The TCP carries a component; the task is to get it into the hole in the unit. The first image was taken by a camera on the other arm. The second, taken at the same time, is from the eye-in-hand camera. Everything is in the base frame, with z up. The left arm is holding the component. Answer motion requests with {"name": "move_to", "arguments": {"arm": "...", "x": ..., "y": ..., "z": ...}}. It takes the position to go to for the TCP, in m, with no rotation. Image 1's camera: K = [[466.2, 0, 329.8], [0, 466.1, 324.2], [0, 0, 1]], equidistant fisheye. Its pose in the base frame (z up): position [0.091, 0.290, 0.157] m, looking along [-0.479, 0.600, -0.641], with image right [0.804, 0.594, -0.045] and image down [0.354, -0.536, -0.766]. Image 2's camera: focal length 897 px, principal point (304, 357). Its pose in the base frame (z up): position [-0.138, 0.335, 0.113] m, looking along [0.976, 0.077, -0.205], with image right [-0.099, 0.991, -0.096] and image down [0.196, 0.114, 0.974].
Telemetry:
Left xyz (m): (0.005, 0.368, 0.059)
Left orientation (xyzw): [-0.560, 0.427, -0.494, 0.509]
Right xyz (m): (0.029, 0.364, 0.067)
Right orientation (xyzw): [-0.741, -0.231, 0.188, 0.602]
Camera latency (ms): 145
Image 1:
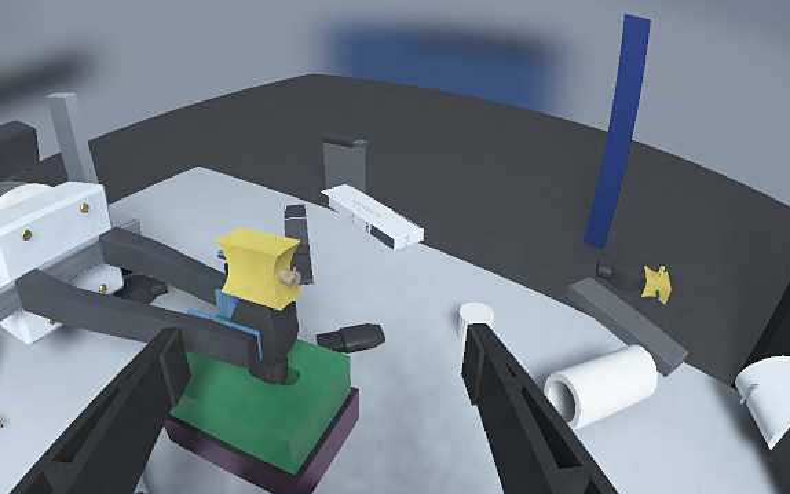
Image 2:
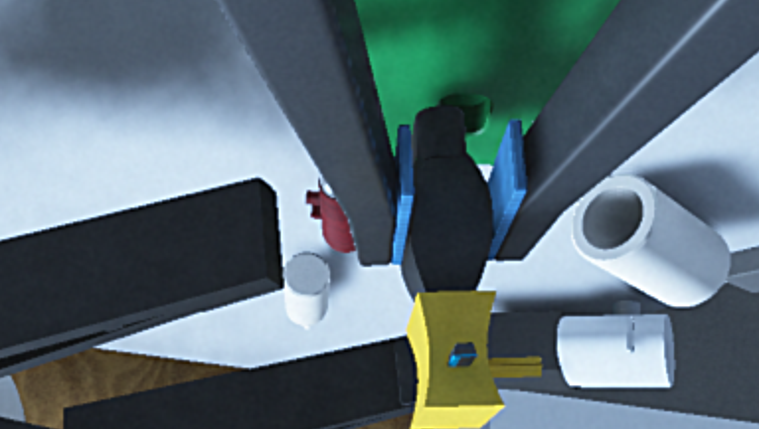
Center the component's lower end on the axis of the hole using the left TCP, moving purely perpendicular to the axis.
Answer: {"name": "move_to", "arguments": {"arm": "left", "x": 0.006, "y": 0.373, "z": 0.059}}
